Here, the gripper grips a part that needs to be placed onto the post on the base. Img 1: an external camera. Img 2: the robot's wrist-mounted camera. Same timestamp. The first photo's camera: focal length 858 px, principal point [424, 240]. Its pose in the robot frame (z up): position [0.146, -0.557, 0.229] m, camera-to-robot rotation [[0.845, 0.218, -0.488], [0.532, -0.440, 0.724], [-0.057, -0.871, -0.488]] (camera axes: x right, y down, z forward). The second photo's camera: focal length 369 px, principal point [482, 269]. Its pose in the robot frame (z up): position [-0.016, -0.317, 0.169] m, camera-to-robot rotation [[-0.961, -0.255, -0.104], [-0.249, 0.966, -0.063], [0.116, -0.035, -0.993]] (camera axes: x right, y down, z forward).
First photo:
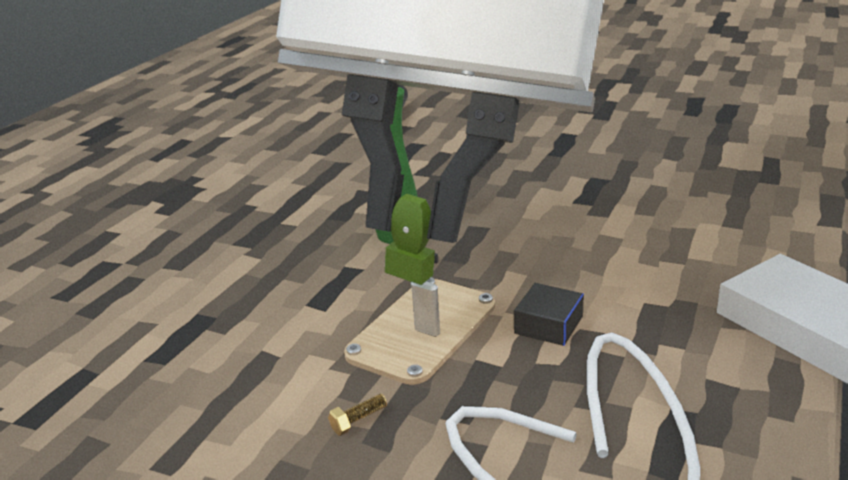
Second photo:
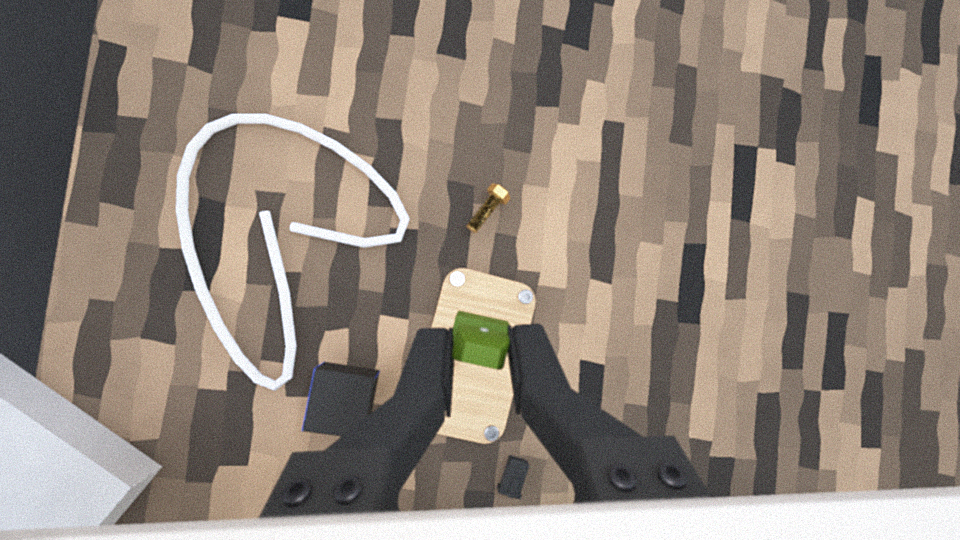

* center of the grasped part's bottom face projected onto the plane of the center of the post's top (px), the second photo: [477, 326]
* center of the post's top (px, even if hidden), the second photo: [469, 354]
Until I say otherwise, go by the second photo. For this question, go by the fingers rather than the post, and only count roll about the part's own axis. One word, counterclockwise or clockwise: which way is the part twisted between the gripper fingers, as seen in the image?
clockwise
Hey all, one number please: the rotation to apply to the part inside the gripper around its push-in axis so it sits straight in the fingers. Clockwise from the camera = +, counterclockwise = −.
-15°
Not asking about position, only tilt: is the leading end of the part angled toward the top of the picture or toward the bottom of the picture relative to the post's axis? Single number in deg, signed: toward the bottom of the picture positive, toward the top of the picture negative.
-3
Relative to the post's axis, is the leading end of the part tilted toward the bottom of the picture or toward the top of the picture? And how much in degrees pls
3° up
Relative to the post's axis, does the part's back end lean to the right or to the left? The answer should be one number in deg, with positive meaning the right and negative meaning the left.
-6
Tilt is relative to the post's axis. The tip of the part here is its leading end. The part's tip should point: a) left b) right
a
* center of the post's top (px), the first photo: [424, 282]
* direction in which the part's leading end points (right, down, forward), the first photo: [-0.06, 0.88, 0.47]
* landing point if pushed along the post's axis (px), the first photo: [410, 294]
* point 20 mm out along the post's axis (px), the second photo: [474, 367]
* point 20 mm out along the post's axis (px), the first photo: [421, 242]
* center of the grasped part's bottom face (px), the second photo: [480, 330]
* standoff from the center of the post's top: 10.3 mm
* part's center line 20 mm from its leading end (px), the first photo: [411, 232]
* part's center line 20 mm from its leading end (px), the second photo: [480, 342]
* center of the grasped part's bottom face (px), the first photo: [408, 274]
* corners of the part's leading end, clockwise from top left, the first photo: [383, 272], [396, 263], [433, 275], [421, 286]
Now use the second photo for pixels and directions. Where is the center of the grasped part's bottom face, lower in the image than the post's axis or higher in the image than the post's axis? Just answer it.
higher
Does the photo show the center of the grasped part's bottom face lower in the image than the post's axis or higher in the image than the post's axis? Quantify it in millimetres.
10.6 mm higher
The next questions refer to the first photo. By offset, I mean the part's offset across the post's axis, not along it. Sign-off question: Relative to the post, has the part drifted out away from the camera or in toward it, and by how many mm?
In toward the camera, 8.9 mm
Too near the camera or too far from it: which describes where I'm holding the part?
Too near the camera.
